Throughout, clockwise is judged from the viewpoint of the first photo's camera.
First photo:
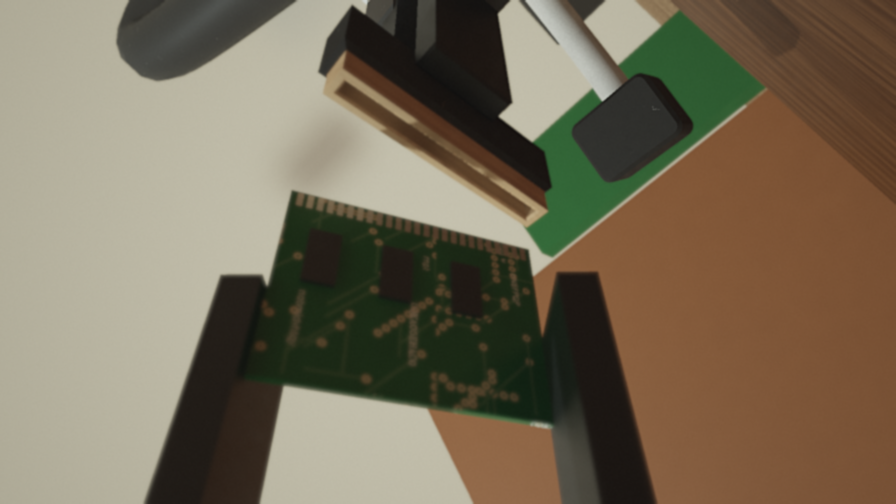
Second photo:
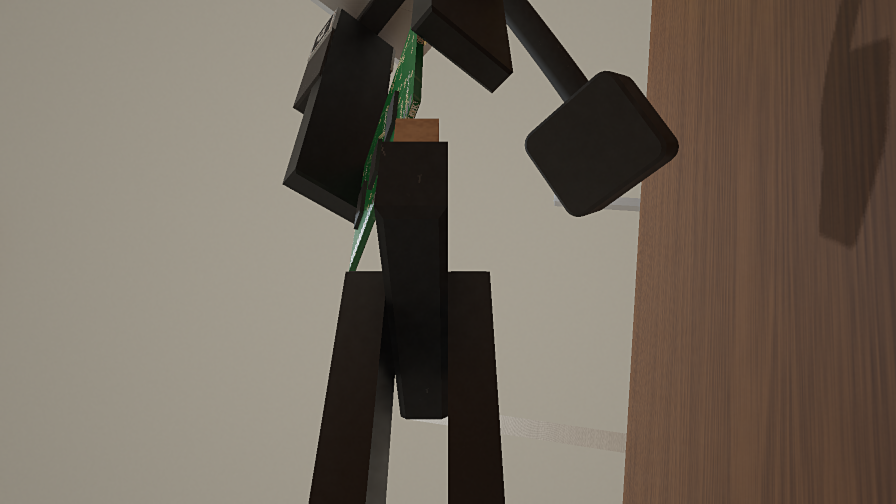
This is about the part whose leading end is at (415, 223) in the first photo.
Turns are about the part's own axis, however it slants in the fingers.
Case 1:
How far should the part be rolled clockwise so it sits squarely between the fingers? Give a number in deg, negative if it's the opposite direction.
-20
